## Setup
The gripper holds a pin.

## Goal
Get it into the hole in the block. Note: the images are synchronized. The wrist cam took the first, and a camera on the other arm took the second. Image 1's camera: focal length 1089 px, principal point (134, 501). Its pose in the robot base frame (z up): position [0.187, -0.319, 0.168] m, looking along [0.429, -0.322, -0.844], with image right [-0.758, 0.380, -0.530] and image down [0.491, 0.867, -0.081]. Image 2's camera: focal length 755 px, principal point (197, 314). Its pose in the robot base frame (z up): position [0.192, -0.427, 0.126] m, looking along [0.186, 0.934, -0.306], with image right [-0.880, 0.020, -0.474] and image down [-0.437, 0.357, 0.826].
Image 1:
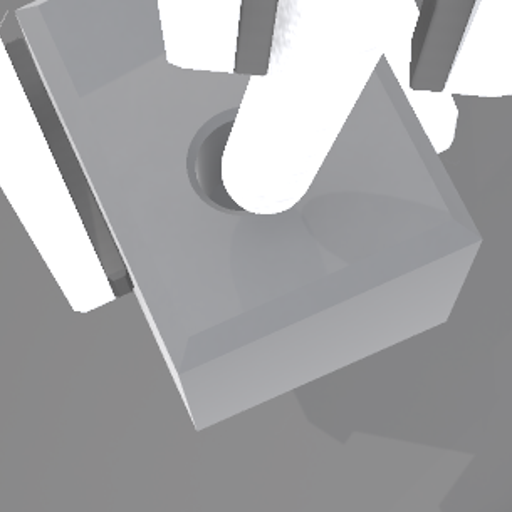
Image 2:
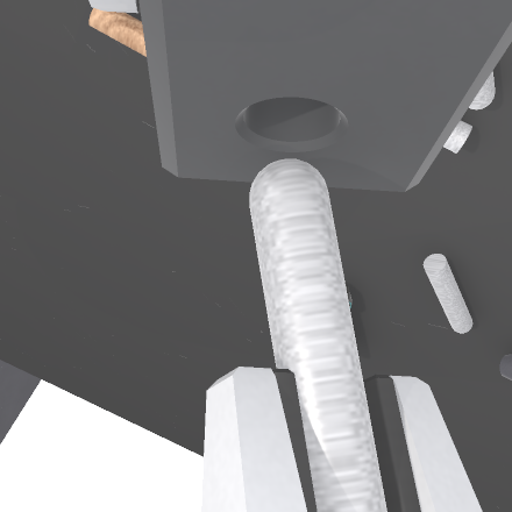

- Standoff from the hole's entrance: 2 mm
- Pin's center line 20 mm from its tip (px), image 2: (319, 376)
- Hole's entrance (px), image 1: (245, 160)
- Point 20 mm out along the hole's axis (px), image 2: (279, 348)
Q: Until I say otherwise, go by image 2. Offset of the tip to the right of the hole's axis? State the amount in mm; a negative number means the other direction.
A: -1
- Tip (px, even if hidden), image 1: (257, 188)
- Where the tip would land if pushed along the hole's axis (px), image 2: (283, 145)
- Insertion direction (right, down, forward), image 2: [0.08, -0.97, 0.24]
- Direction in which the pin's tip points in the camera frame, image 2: [-0.15, -0.97, 0.17]
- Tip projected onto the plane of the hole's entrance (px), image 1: (258, 197)
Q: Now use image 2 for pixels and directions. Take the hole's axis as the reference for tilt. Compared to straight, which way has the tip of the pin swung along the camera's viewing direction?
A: Toward the camera
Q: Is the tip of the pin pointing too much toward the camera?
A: Yes
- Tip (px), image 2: (282, 162)
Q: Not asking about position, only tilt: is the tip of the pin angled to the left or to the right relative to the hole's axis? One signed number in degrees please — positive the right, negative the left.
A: -12
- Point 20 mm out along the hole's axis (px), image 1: (234, 17)
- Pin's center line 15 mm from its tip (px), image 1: (303, 86)
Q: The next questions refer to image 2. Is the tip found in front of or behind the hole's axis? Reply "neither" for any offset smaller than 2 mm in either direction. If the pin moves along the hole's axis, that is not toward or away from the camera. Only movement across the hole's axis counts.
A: Behind
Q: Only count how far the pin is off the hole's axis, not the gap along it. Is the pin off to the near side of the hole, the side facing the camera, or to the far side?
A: far
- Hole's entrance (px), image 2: (291, 126)
